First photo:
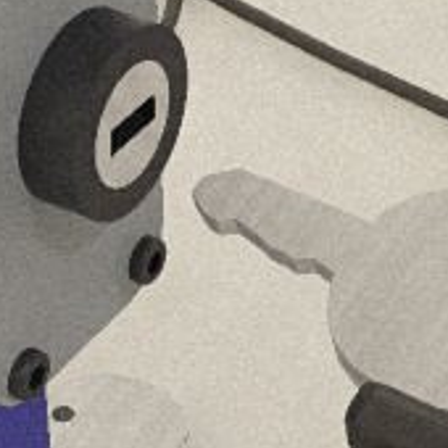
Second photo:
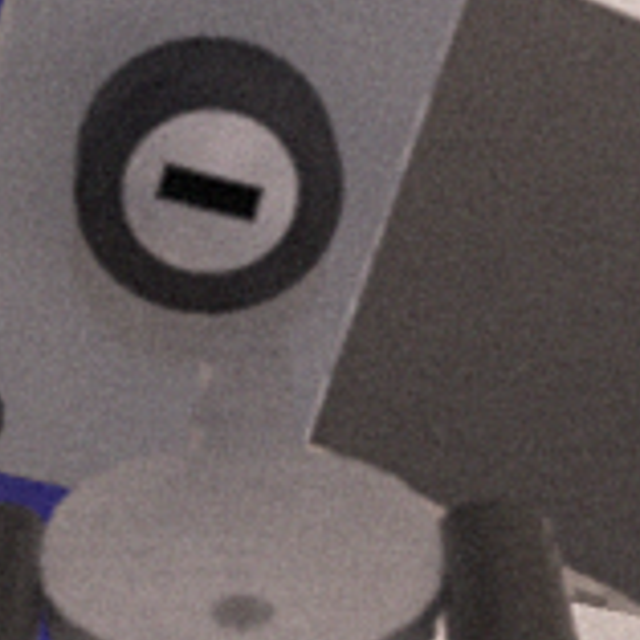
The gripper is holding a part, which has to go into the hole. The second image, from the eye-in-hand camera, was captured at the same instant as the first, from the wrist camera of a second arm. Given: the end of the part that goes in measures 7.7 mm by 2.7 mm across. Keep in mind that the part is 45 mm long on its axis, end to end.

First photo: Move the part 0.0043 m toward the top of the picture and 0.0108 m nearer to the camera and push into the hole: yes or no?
No. Tilt the part's rear end 3° toward the top of the picture, pivoting on its tip. Turn it 17° clockwise, as seen from its rear end. Then make that move, and push it straight in.
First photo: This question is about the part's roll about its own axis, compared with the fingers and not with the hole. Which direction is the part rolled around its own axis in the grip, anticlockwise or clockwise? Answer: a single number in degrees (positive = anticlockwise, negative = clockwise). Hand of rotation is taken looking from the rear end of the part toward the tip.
0
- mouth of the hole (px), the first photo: (132, 124)
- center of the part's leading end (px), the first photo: (199, 191)
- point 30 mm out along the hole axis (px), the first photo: (392, 214)
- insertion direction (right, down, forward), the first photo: [-0.83, -0.32, 0.46]
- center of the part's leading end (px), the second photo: (242, 347)
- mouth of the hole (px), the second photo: (210, 192)
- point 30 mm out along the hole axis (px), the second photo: (229, 364)
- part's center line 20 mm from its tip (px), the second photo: (242, 474)
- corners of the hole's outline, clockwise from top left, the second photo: (165, 161), (266, 187), (254, 224), (153, 198)
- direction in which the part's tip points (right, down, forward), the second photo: [-0.01, -0.42, 0.91]
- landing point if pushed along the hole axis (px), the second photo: (238, 322)
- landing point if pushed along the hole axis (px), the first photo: (163, 178)
